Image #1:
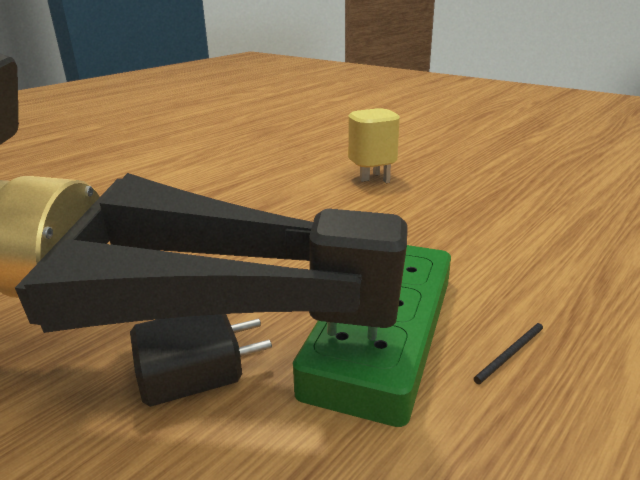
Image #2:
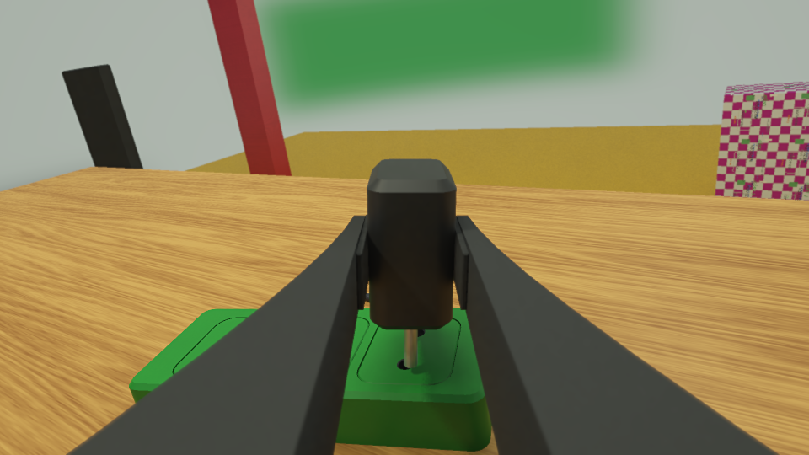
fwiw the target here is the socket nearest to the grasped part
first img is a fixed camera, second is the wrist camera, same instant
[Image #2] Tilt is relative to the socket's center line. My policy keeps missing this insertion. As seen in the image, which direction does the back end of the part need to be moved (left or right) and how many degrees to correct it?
Left, 7.7 degrees

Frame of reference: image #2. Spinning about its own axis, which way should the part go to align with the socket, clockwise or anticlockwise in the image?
It should go clockwise.

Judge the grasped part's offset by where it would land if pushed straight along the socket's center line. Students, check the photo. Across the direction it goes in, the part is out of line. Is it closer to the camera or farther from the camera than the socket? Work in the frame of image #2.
Closer

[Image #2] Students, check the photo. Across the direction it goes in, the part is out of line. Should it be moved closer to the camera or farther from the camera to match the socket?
Farther

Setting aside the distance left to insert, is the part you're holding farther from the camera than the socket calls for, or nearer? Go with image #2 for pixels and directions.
Nearer

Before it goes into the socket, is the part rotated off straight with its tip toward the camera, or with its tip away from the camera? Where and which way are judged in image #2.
It's rotated with its tip toward the camera.
